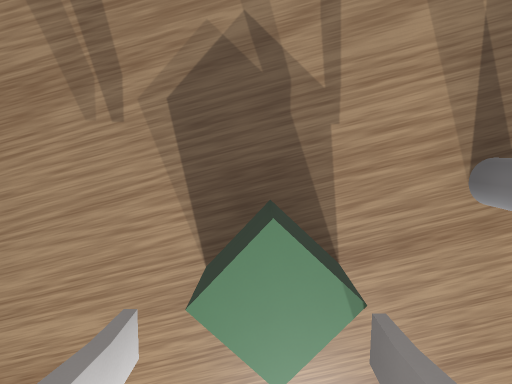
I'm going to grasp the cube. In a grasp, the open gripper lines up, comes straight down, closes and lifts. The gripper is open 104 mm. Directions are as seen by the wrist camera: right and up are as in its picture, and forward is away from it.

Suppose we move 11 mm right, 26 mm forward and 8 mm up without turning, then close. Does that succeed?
Yes.
